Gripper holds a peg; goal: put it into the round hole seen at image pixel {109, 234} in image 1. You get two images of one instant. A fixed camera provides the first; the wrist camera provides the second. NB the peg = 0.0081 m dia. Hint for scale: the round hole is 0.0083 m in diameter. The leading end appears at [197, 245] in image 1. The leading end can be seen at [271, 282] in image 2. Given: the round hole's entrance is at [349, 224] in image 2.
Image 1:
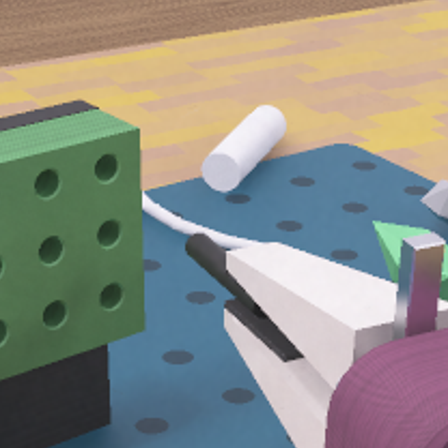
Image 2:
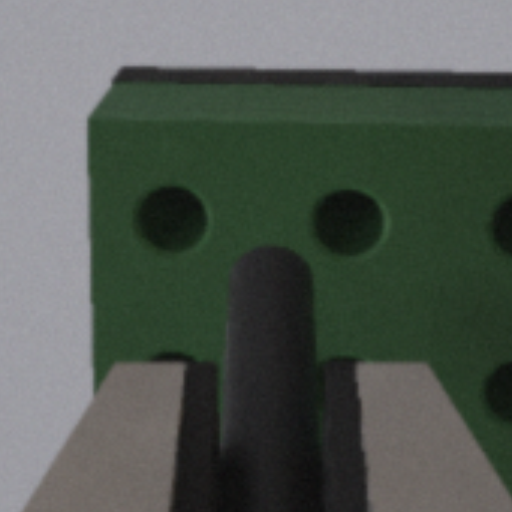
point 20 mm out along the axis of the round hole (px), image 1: [150, 255]
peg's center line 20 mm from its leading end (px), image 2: [271, 407]
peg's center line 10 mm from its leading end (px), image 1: [213, 259]
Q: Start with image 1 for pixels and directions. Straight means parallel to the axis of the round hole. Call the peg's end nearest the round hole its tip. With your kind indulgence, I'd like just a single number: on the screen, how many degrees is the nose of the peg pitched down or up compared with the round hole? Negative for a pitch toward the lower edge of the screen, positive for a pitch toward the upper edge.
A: +9°
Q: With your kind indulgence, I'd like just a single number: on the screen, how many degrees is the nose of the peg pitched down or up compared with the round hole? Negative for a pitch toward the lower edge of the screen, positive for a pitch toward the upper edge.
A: +9°
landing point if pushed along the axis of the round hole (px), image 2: [286, 181]
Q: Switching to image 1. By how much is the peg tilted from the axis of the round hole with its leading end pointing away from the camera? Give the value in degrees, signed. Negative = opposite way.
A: 8
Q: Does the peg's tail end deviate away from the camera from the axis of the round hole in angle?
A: no
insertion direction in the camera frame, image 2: [0.05, -0.23, 0.97]
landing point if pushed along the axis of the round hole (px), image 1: [122, 207]
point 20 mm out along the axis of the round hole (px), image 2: [349, 280]
